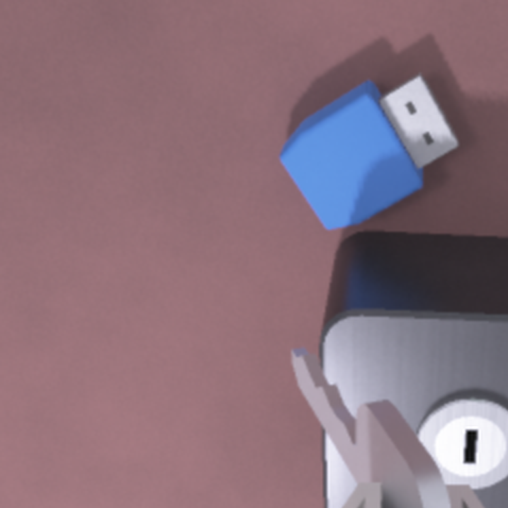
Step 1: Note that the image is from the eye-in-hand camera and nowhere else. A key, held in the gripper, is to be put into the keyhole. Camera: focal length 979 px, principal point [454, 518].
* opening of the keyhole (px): [470, 446]
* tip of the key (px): [298, 355]
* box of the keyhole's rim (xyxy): [462, 429, 478, 464]
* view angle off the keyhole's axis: 34°
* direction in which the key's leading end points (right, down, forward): [-0.39, -0.56, 0.73]
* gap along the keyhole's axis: 18 mm
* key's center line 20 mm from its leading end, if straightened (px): [283, 424]
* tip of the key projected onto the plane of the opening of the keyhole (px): [309, 303]
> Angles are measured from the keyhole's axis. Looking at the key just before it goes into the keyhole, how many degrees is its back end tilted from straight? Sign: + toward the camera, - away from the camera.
+2°
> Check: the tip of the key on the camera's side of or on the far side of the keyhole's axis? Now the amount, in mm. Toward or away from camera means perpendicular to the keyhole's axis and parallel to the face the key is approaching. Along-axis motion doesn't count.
27 mm to the camera's side
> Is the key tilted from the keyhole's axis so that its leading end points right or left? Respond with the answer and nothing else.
left
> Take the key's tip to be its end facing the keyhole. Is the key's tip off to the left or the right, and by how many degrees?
The left, 22°
